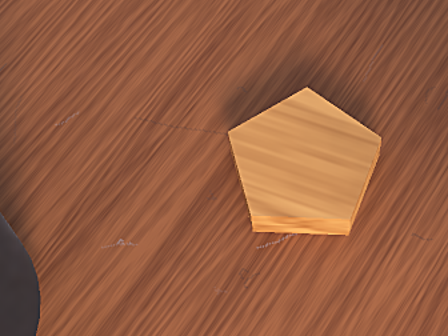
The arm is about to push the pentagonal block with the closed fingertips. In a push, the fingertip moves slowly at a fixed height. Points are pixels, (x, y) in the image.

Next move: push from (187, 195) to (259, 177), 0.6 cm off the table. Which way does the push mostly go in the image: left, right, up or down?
right

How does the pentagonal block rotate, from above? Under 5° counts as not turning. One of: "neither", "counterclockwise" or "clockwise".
neither
